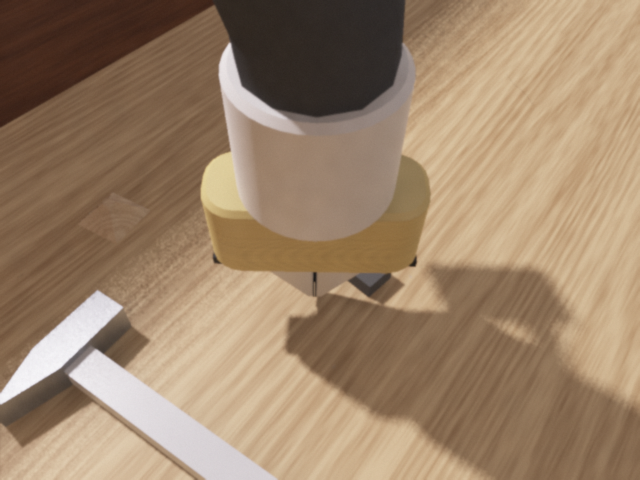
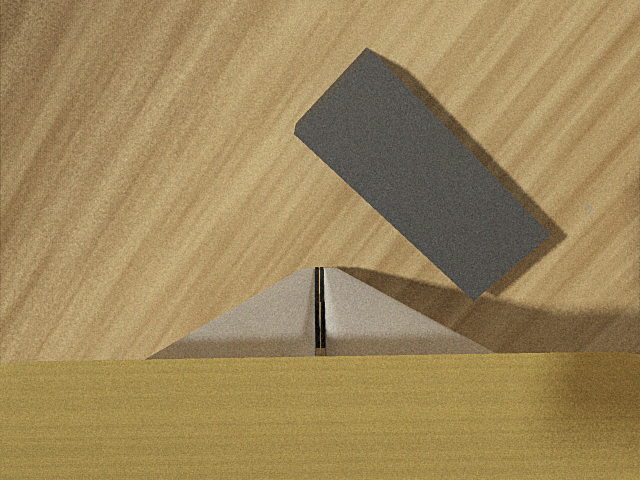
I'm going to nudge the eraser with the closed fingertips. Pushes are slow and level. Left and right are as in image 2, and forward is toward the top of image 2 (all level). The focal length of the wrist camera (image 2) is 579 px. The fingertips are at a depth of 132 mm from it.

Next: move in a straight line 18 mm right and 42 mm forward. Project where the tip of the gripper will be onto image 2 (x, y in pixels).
(406, 101)

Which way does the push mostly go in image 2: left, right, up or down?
up

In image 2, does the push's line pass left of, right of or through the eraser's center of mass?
Left of it

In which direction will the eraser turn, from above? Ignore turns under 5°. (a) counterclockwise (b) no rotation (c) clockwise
c
